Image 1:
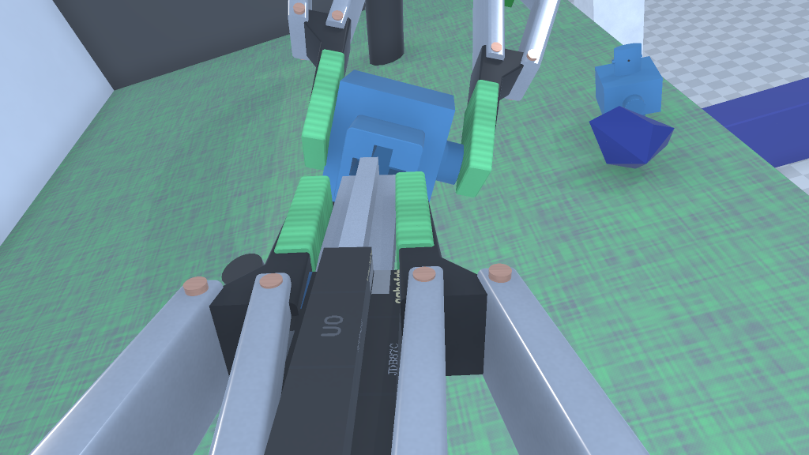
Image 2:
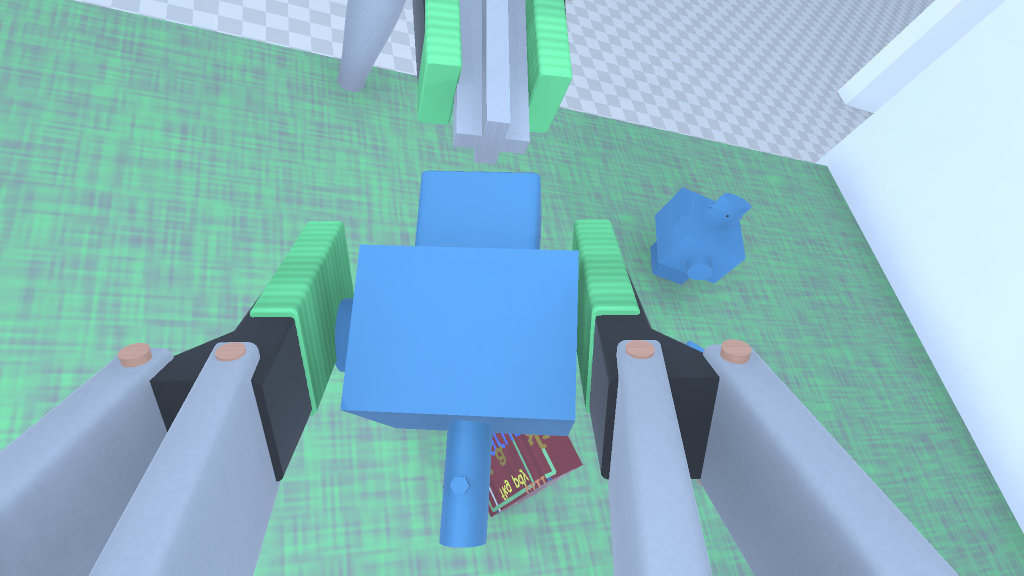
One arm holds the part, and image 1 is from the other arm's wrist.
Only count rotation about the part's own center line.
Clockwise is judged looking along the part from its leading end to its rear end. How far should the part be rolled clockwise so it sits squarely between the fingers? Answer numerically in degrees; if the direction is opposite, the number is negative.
-3
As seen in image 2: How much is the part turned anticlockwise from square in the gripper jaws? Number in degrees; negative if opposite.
3
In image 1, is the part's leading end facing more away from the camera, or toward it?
Toward
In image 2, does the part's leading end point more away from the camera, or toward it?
Away
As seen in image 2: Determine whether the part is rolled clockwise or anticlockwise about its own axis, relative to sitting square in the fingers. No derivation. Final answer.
Anticlockwise
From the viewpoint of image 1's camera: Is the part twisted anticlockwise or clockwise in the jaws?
Clockwise
